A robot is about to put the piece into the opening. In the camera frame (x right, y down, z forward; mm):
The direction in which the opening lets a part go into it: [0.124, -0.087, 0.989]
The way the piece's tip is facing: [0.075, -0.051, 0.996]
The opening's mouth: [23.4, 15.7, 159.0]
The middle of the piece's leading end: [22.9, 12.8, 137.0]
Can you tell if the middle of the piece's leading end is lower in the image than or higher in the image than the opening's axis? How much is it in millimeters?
4.8 mm higher
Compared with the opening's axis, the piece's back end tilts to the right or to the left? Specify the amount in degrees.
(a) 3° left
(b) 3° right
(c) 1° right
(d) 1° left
b
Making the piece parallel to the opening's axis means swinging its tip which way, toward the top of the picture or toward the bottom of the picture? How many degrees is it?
2° up
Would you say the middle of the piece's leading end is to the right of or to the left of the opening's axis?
Right
